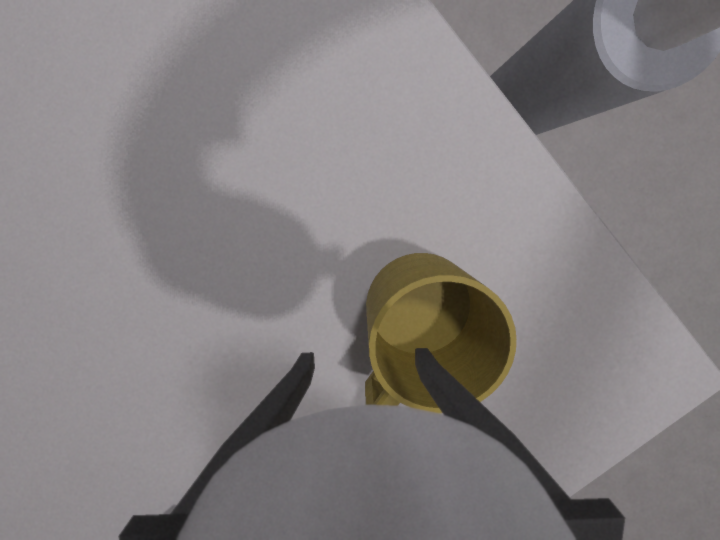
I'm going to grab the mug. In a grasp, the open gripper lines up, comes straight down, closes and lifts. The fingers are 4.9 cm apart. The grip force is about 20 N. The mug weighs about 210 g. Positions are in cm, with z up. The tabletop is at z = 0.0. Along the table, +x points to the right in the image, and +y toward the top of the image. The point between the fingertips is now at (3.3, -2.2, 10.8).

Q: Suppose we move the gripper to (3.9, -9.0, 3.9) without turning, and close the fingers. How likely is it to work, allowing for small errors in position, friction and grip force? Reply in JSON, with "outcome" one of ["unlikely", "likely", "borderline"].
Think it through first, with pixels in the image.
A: Open fingertips: (337, 406) and (406, 403)
Their height above the table: 3.9 cm
Way in: clear.
The fingers overlap it by 2.8 cm from their tips.
They meet a corner or a slope.
That's too steep for friction to hold.
Answer: {"outcome": "unlikely"}

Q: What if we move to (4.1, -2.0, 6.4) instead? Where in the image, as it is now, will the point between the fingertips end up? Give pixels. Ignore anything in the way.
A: (377, 323)

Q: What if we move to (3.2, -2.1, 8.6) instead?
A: (363, 341)

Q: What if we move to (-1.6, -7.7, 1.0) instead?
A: (300, 369)

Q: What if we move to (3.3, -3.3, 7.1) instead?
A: (363, 349)

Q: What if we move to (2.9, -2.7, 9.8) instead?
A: (356, 361)

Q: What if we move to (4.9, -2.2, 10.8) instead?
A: (398, 358)

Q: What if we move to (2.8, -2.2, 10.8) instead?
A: (354, 359)

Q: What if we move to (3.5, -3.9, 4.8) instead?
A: (366, 343)
